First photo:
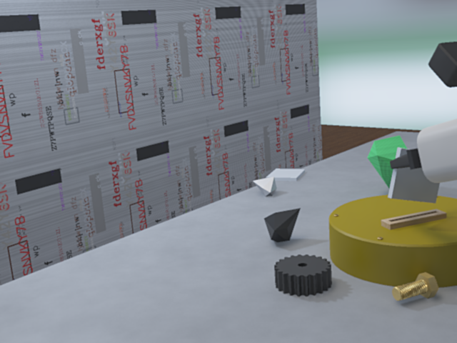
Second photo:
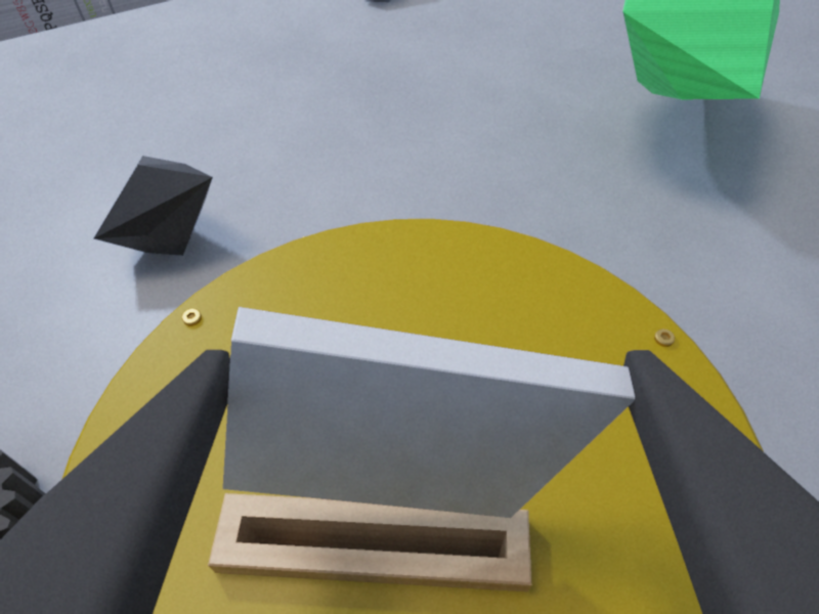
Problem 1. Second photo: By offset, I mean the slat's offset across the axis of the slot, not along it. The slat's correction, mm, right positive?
-2 mm
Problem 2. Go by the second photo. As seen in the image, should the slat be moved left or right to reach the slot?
Left
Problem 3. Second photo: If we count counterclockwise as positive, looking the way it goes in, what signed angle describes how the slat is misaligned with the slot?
3°
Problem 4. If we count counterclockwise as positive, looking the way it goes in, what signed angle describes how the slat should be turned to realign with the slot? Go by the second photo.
-3°
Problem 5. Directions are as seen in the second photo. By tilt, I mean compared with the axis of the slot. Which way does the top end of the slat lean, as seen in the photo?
Right
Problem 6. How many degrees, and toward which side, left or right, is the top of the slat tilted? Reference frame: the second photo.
15 degrees, right
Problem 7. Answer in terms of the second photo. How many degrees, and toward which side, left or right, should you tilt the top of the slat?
15 degrees, left
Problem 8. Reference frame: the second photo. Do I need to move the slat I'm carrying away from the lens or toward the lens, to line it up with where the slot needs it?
I need to move it toward the lens.
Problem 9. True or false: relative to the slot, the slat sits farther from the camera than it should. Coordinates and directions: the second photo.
True
